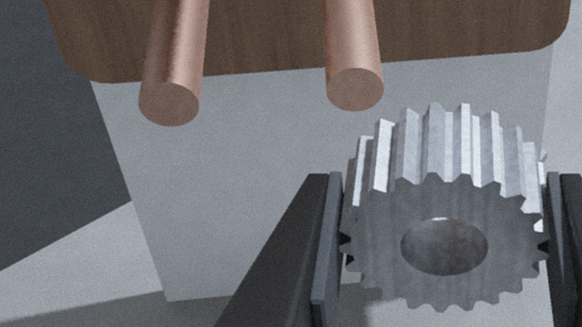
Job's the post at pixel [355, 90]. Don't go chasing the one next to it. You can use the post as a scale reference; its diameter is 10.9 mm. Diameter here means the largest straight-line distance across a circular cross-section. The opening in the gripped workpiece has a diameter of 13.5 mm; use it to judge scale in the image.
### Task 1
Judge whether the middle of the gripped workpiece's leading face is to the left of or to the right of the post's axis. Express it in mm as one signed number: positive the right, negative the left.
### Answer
13.6

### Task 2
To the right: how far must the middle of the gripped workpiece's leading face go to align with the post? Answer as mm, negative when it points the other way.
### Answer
-13.6

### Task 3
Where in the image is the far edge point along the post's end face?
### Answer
x=358, y=111

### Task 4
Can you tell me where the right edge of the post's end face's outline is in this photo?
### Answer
x=383, y=86

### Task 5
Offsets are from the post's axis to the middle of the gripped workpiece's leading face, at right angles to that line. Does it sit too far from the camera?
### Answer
No.

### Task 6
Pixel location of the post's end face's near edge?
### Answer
x=351, y=67

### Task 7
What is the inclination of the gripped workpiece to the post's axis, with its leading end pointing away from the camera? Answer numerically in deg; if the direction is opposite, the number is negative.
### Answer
2

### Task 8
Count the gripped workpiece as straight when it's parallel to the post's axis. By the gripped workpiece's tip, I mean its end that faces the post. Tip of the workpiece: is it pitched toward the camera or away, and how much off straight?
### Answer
Away, 2°

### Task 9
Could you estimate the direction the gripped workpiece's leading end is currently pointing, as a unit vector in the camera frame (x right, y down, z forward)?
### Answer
[0.01, -0.68, 0.73]

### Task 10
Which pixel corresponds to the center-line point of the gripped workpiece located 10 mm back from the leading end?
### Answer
x=444, y=222

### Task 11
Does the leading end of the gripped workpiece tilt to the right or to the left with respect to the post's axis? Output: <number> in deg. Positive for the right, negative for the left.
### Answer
8

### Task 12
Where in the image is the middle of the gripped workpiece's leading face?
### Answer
x=445, y=177

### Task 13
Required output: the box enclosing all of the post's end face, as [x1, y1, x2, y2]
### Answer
[326, 67, 383, 111]

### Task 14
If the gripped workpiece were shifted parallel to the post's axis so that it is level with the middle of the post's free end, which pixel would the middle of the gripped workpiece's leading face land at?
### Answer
x=424, y=68
